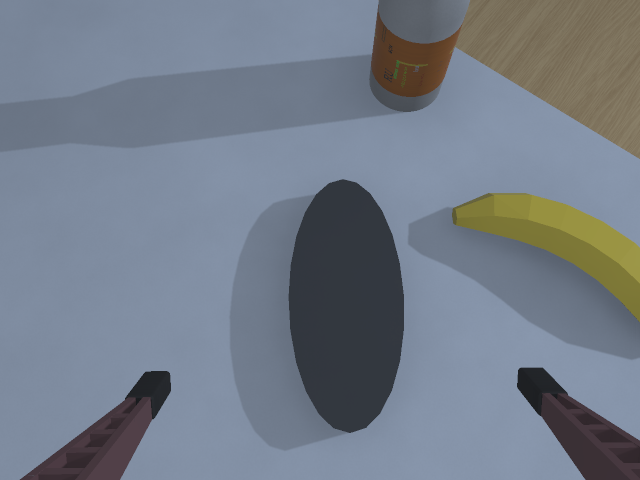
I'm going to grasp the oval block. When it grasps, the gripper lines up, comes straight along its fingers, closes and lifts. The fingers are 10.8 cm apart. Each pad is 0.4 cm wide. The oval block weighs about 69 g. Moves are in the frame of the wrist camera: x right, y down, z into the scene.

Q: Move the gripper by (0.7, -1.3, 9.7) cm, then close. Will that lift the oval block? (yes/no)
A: yes

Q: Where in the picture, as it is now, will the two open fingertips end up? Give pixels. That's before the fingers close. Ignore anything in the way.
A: (239, 303) and (458, 300)
